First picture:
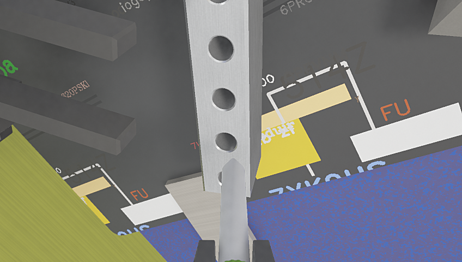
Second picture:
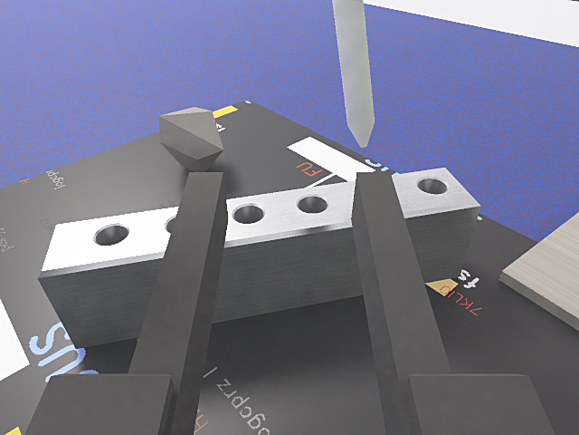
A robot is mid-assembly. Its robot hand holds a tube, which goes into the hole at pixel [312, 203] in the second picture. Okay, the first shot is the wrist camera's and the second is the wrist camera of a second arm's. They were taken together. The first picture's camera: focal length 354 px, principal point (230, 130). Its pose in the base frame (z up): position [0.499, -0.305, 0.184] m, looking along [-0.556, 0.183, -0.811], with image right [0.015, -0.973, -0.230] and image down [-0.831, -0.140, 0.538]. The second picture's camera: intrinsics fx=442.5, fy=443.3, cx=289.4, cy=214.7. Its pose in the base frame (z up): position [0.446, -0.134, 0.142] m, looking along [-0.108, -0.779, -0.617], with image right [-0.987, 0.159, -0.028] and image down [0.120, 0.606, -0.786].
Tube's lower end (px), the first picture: (233, 160)
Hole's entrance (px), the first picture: (223, 99)
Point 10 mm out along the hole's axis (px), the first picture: (217, 110)
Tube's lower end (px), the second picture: (363, 146)
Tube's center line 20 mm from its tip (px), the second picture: (357, 93)
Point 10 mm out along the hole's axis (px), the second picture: (312, 181)
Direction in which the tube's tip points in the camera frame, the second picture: [0.18, 0.88, 0.43]
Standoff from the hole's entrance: 17.3 mm
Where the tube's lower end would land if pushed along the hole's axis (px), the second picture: (360, 183)
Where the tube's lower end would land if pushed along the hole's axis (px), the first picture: (240, 139)

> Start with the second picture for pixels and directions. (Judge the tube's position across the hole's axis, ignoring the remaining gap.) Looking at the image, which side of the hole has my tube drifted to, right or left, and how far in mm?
Right, 18.4 mm

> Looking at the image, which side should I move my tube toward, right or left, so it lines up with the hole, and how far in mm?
Left, 18.4 mm

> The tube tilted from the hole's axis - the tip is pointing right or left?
Right

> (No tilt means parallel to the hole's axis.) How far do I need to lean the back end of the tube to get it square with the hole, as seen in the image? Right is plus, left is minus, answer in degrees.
10°

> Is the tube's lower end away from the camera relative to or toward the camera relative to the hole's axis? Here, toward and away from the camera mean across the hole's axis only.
Away

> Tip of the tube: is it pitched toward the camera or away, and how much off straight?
Toward, 11°

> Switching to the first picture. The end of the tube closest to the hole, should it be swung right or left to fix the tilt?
It should be swung right.
